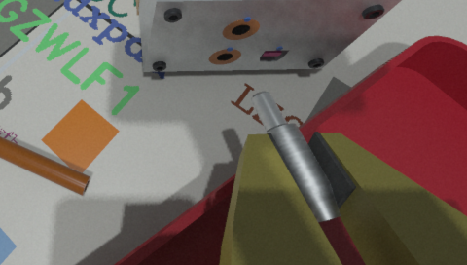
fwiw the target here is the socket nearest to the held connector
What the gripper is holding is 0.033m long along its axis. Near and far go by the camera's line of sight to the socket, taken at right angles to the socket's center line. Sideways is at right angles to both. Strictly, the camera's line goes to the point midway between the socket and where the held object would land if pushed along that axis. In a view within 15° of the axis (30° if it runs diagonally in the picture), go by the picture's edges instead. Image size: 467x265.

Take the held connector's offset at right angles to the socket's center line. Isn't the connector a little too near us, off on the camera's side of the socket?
Yes
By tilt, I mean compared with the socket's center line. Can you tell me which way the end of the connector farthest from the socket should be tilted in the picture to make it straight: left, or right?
Left
